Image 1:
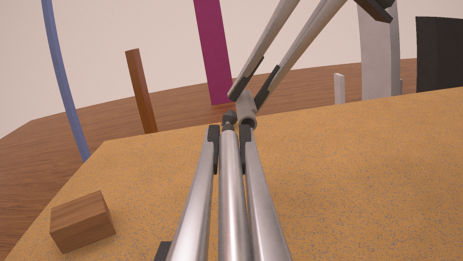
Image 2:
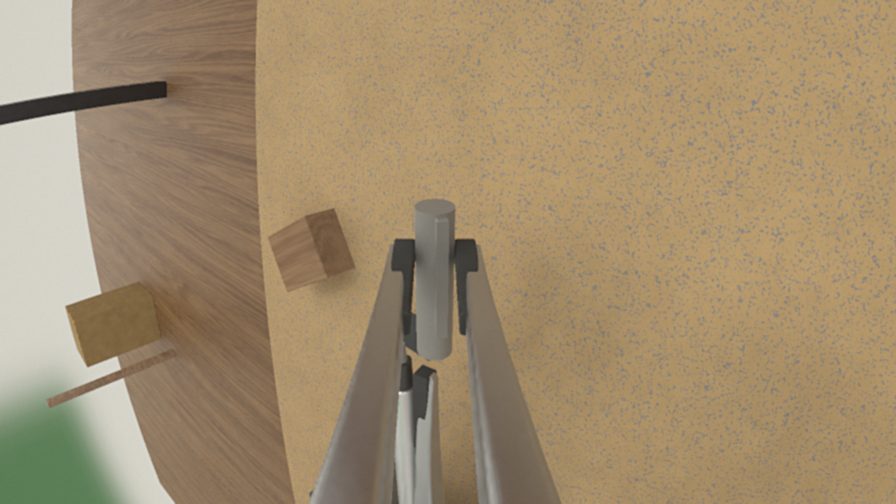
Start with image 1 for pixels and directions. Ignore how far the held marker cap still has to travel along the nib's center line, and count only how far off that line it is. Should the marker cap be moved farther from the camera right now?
No

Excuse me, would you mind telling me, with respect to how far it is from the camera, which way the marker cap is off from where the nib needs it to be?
Too far from the camera

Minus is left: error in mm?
12.7 mm
